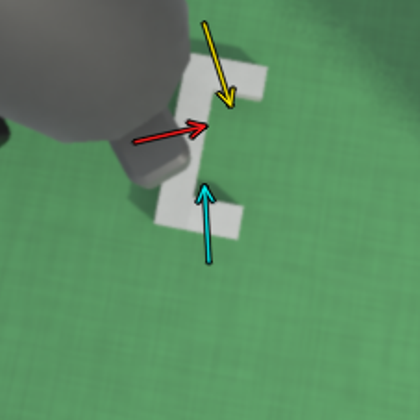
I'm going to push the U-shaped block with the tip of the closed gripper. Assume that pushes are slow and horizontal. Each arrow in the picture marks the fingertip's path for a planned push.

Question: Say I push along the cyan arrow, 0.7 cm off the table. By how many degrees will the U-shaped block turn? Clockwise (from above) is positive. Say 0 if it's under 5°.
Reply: 0
